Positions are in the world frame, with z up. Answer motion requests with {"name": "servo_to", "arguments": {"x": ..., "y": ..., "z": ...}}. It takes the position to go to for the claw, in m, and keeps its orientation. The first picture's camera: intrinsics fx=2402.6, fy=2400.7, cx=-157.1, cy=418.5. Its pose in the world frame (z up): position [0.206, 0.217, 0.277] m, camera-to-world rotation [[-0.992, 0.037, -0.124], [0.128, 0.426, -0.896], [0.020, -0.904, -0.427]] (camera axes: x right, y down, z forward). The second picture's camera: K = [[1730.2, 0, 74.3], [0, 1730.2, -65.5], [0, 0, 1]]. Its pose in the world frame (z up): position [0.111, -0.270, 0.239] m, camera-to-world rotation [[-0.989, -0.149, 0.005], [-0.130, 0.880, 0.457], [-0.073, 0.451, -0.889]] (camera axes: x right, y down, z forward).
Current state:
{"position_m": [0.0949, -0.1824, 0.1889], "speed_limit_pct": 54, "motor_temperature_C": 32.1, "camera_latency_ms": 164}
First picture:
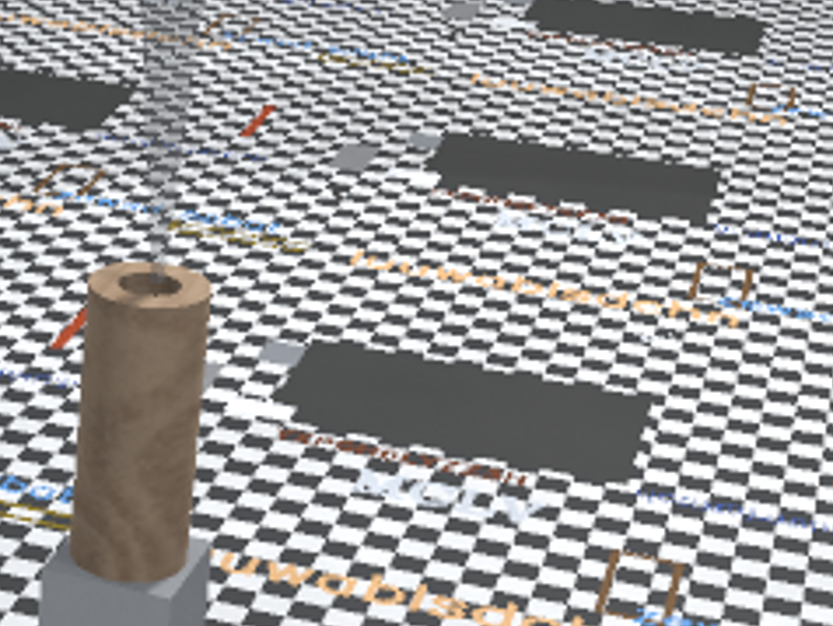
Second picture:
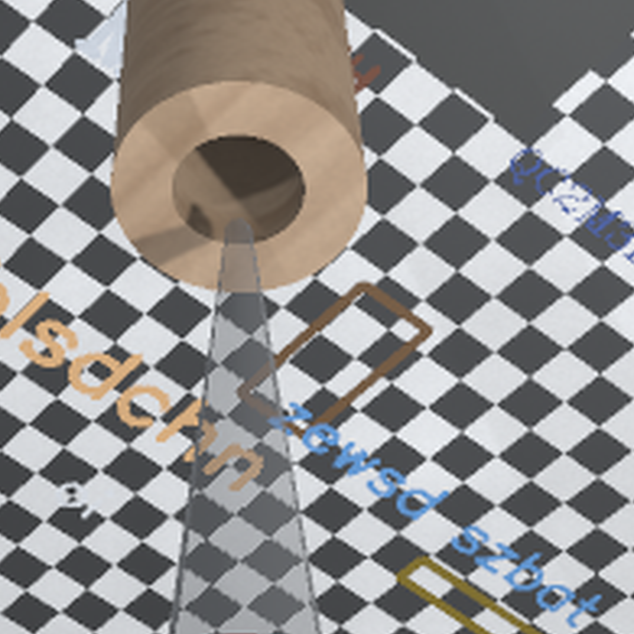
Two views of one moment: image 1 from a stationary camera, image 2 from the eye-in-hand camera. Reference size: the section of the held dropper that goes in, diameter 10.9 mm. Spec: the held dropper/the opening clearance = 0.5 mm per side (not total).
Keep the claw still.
{"name": "servo_to", "arguments": {"x": 0.0949, "y": -0.1824, "z": 0.1889}}
